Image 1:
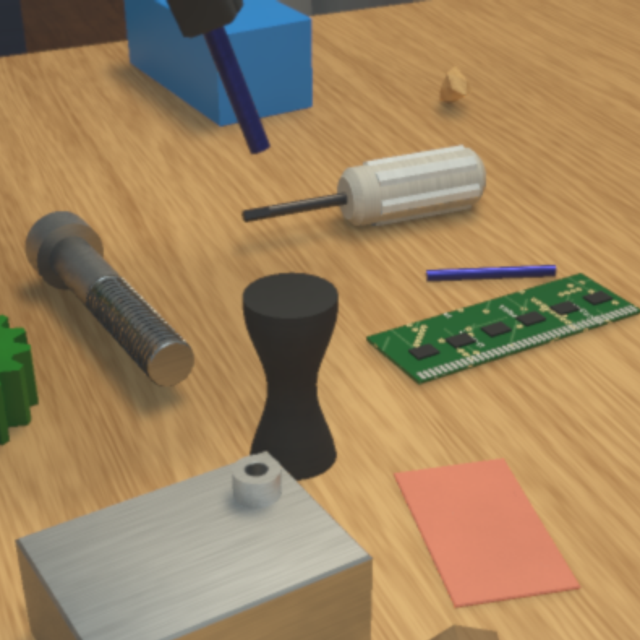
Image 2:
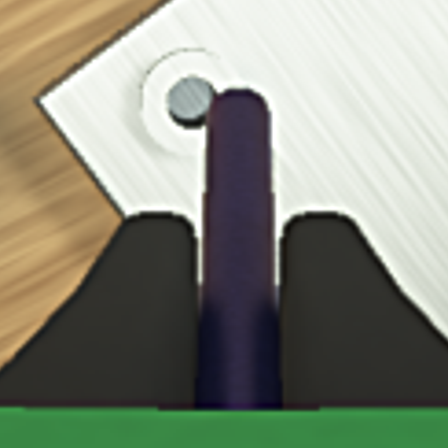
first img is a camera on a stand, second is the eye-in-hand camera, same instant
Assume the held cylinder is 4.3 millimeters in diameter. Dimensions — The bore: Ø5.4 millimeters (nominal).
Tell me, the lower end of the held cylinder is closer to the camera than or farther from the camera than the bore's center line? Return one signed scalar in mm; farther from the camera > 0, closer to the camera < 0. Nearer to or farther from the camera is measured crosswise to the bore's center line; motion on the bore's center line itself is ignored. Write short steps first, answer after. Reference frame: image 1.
Tip at (260, 149), bore at (256, 469)
Gap along the axis ≈ 78.2 mm
Pushed straight in, it lands at (270, 470)
Its miss has a component of 2.1 px closer to the camera
Scale that way ≈ 2.57 px/mm
Offset = 2.1 / 2.57 = 0.8 mm
So: -0.8
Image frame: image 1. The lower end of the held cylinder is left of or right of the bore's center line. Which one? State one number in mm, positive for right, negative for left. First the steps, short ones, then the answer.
Tip at (260, 149), bore at (256, 469)
Gap along the axis ≈ 78.2 mm
Pushed straight in, it lands at (270, 470)
Its miss has a component of 13.9 px right
Scale that way ≈ 4.33 px/mm
Offset = 13.9 / 4.33 = 3.2 mm
So: 3.2
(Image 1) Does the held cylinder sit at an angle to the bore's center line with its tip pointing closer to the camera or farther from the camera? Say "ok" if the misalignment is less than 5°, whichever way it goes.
Closer
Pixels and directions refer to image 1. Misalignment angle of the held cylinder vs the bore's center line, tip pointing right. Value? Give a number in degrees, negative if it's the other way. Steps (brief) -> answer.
Tip at (260, 149)
20 mm back along its center line: (222, 53)
If it were straight, that would be at (257, 49)
The difference has a component of 35.3 px left
At about 5.29 px/mm, that's 35.3 / 5.29 = 6.7 mm
Its rear end leans asin(6.7 / 20) = 20° that way, so its tip points right
So: 20
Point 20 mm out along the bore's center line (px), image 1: (253, 396)
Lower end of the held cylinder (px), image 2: (238, 116)
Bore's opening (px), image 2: (193, 103)
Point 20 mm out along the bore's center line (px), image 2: (200, 114)
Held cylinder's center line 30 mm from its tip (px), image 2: (238, 352)
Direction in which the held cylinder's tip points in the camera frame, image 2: [0.00, -0.30, 0.95]
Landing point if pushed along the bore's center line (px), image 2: (195, 72)
